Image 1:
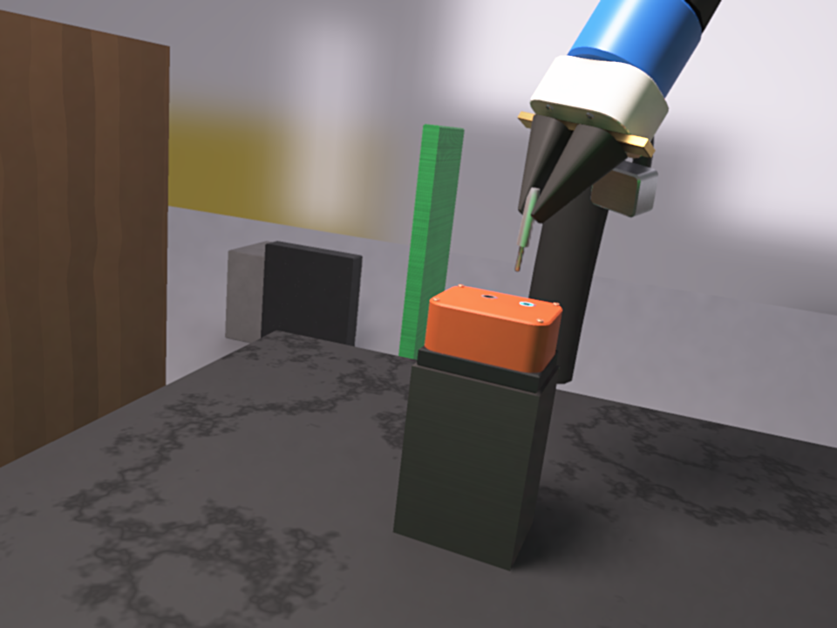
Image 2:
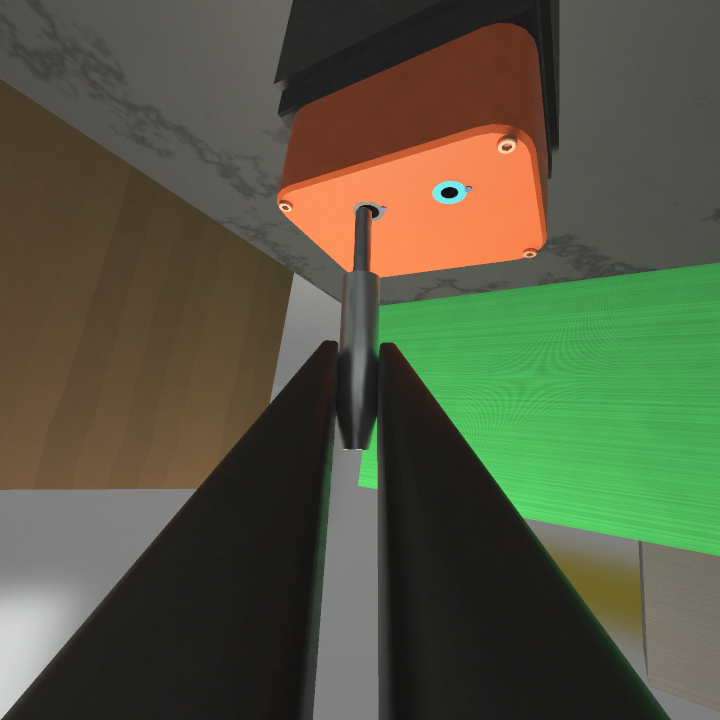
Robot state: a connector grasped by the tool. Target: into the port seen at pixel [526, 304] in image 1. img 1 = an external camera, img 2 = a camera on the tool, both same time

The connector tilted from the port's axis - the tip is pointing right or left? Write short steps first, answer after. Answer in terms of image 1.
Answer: Tip at (516,271)
50 mm back along its center line: (533,198)
If it were straight, that would be at (528,196)
The difference has a component of 5.6 px right
At about 1.55 px/mm, that's 5.6 / 1.55 = 3.6 mm
Its back end leans asin(3.6 / 50) = 4° that way, so its tip points left
Answer: Left

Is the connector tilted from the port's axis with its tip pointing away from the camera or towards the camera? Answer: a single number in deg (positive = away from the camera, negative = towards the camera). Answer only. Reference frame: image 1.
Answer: 3

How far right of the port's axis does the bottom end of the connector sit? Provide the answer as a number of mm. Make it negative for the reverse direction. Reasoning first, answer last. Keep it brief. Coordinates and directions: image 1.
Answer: Tip at (516,271), port at (526,304)
Gap along the axis ≈ 16.3 mm
Pushed straight in, it lands at (513,294)
Its miss has a component of 14.6 px left
Scale that way ≈ 1.52 px/mm
Offset = 14.6 / 1.52 = 9.6 mm
Answer: -9.6

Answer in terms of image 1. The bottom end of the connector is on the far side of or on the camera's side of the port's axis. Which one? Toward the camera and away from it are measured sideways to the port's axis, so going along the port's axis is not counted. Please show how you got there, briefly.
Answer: Image 1: tip at (516,271), port at (526,304)
Image 2: tip at (363,210), port at (449,192)
Let g be the gap along the axis, d the offset away from image 1's camera, and s the offset to the right in image 1
s ≈ -9.6 mm
In image 1 it looks 21.0 mm out along the axis: 0.97 g + 0.23 d = 21.0
In image 2 it looks 3.9 mm out along the axis: 0.78 g - 0.53 d - 0.32 s = 3.9
Solving: g = 16.3 mm, d = 22.5 mm
Answer: Far side

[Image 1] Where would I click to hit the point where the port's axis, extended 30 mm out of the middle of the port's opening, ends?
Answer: (533,258)

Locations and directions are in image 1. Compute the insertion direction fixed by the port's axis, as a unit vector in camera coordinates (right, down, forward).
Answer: [-0.11, 0.96, 0.27]

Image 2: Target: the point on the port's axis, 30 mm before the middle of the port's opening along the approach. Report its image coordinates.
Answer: (441,292)

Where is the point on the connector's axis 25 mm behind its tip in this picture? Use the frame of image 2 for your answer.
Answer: (360,307)

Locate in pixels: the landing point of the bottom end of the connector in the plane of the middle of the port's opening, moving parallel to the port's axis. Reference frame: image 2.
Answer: (372,154)
